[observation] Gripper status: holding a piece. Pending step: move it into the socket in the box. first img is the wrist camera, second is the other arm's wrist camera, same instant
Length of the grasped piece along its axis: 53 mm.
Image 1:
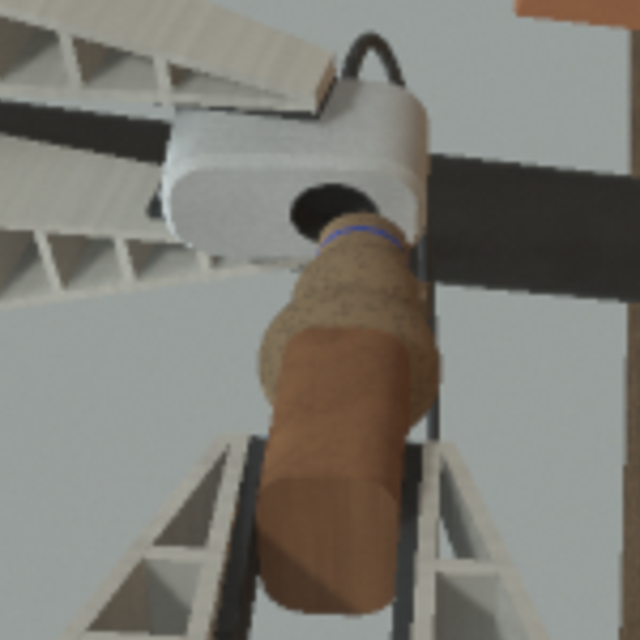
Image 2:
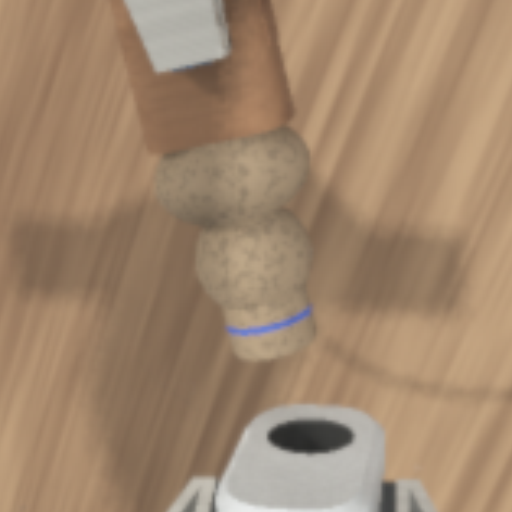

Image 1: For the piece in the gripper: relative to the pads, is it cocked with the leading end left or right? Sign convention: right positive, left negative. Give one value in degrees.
0
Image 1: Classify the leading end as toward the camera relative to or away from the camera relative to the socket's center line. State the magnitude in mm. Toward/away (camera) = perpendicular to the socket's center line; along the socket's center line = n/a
toward, 5.5 mm
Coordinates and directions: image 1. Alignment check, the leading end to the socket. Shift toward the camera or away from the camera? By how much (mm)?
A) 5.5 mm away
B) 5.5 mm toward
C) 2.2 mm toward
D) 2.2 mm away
A
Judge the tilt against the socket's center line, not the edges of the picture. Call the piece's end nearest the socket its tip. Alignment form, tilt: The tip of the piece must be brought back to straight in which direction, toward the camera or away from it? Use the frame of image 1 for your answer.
The tip must be brought back 13° toward the camera.
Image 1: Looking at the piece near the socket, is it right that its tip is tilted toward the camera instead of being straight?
No
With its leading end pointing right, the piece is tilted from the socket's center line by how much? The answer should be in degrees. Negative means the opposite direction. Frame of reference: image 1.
2
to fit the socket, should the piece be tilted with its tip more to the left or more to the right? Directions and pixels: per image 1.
left
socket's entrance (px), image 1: (334, 215)
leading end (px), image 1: (364, 249)
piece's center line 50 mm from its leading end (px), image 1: (330, 528)
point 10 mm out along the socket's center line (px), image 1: (330, 272)
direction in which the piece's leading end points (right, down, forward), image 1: [0.03, -0.54, 0.84]
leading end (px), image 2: (276, 344)
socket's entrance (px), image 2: (310, 435)
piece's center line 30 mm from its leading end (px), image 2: (220, 125)
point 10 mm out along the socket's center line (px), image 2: (310, 364)
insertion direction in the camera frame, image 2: [-0.02, 0.94, 0.33]
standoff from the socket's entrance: 10.9 mm
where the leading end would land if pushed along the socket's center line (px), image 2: (277, 420)
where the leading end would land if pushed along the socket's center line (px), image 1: (367, 187)
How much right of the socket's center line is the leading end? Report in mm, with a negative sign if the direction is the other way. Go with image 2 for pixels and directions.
-4.4
